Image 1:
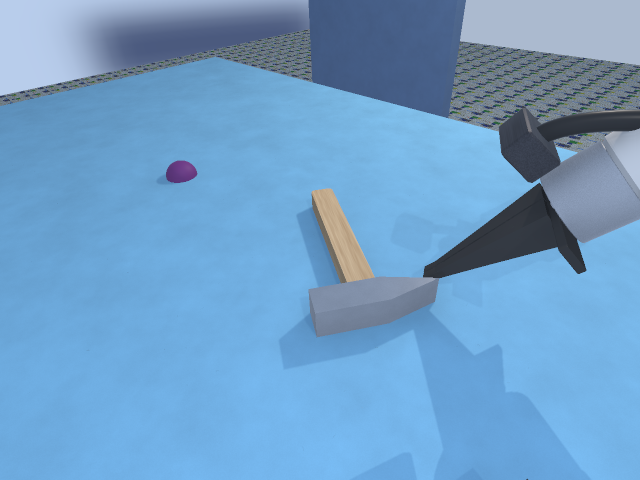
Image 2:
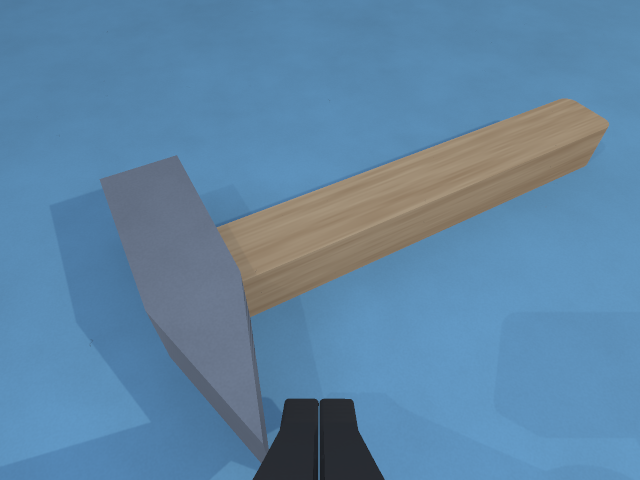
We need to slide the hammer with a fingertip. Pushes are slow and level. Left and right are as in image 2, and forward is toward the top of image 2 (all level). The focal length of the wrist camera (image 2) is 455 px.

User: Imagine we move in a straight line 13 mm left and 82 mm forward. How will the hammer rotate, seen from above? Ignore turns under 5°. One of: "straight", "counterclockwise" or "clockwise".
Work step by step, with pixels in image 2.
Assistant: The push goes from (319, 412) to (286, 205).
In image 2, it goes mostly up.
The center of mass is at (213, 266). Projected to the push's height, it's at (211, 258).
The push's line passes right of the center of mass.
Pushing up, right of the center of mass, turns it counterclockwise.
Answer: counterclockwise
